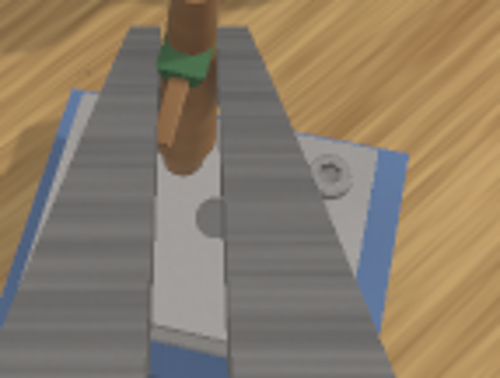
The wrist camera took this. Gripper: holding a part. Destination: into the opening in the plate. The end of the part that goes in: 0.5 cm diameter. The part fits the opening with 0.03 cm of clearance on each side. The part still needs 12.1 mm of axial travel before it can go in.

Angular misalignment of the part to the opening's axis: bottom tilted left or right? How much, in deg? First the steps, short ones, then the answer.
Bottom at (183, 157)
30 mm back along its center line: (191, 28)
If it were straight, that would be at (162, 27)
The difference has a component of 29.6 px right
At about 10.12 px/mm, that's 29.6 / 10.12 = 2.9 mm
Its rear end leans asin(2.9 / 30) = 6° that way, so its bottom points left
So: 6 degrees left
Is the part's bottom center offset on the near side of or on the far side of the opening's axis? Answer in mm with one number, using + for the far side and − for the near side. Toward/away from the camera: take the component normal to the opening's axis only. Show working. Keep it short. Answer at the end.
Bottom at (183, 157), opening at (217, 217)
Gap along the axis ≈ 12.1 mm
Pushed straight in, it lands at (189, 197)
Its miss has a component of 23.6 px to the far side
Scale that way ≈ 7.29 px/mm
Offset = 23.6 / 7.29 = 3.2 mm
So: 3.2
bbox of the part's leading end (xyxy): [162, 139, 203, 176]
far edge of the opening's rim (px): (214, 197)
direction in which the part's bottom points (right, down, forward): [-0.03, 0.54, 0.84]
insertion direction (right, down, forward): [0.06, 0.54, 0.84]
